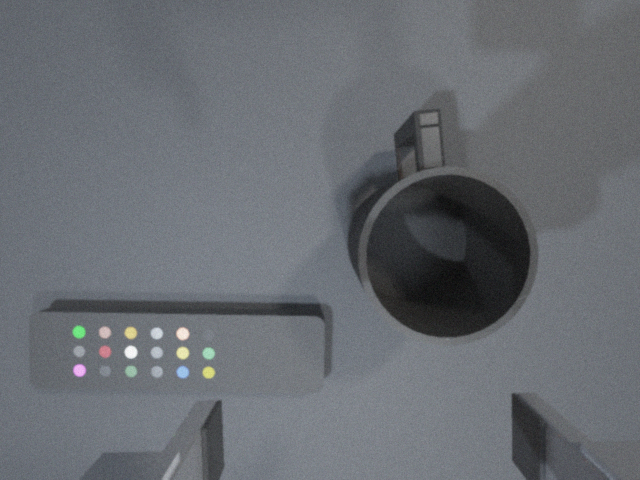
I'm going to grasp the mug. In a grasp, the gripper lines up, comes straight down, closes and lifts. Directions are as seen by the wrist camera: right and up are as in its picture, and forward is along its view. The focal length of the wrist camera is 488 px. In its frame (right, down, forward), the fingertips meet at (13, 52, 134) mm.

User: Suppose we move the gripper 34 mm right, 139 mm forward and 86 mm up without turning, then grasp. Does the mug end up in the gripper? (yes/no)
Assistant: yes

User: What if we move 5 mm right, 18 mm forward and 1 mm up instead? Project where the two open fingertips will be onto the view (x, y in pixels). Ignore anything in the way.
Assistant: (251, 408) and (505, 402)

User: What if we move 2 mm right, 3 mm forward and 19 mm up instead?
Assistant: (233, 363) and (515, 356)

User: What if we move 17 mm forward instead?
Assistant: (234, 411) and (489, 405)

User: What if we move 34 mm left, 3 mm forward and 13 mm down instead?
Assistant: (102, 474) and (384, 468)

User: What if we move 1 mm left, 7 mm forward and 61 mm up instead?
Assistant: (224, 213) and (499, 205)
